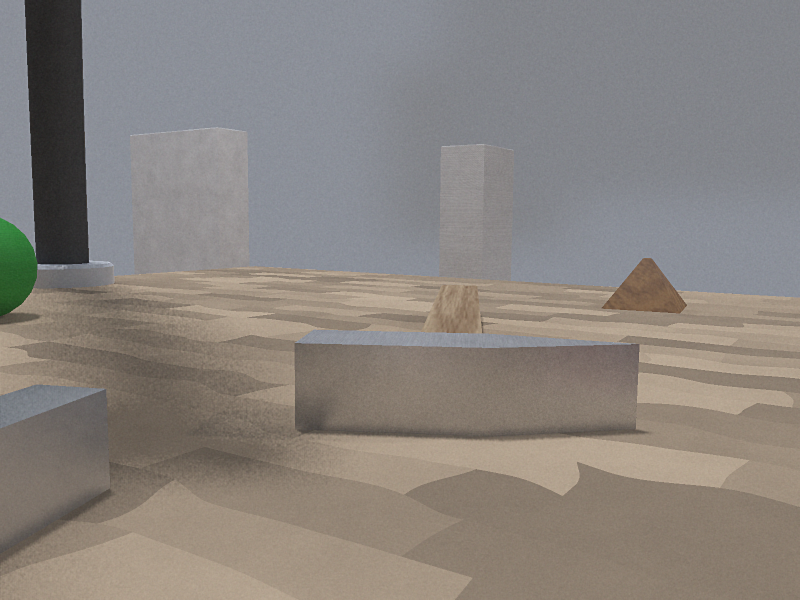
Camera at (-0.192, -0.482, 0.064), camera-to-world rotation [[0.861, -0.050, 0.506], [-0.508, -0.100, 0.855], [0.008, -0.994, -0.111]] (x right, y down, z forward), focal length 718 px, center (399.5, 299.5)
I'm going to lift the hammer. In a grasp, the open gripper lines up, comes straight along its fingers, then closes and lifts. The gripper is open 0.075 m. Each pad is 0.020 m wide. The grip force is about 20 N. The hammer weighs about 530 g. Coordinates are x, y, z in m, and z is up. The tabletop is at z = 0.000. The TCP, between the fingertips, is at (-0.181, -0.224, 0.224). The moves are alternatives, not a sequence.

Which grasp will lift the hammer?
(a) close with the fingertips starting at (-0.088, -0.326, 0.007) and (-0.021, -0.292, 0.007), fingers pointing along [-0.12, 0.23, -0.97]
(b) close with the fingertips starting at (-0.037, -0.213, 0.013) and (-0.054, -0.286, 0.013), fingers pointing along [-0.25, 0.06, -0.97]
(a)
